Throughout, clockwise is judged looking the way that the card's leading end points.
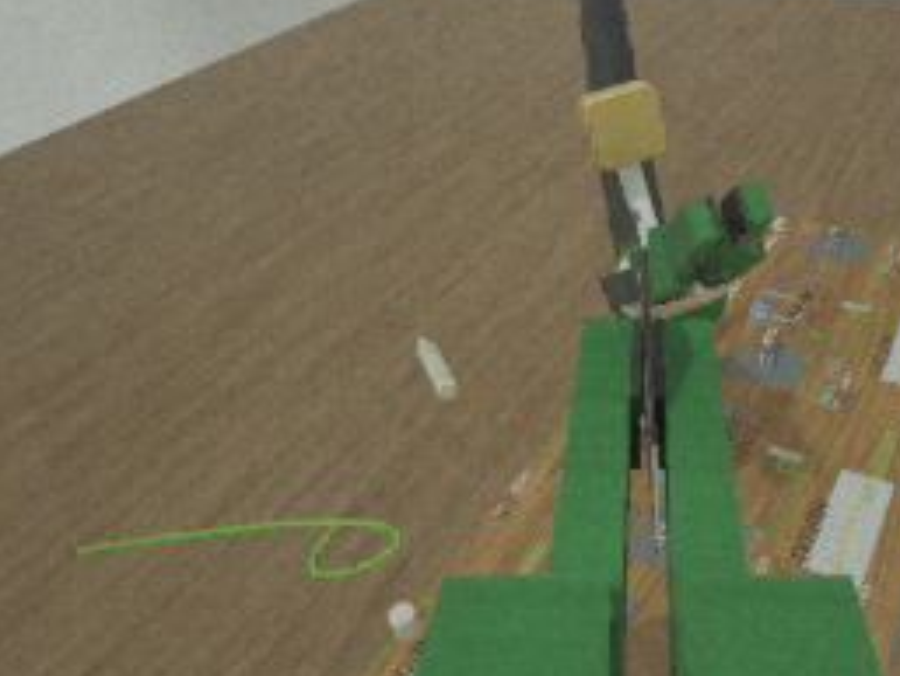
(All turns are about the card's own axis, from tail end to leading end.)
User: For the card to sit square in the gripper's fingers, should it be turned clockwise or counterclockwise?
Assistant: clockwise
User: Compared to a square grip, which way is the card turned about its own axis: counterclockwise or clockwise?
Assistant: counterclockwise
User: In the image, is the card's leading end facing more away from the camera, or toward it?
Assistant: away
